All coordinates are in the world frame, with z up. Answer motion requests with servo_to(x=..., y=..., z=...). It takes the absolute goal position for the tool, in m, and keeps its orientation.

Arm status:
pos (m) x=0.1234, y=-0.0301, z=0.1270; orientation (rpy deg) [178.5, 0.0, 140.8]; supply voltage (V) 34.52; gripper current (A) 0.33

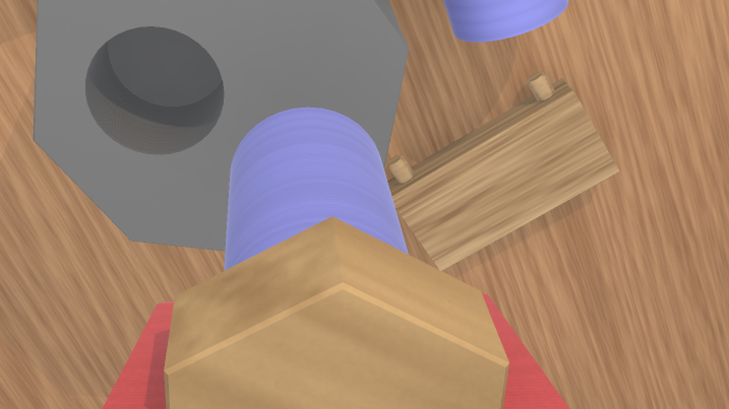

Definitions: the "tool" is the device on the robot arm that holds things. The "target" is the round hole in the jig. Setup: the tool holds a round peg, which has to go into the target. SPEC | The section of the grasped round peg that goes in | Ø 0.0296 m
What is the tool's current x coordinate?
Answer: 0.1234 m
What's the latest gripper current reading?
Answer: 0.33 A
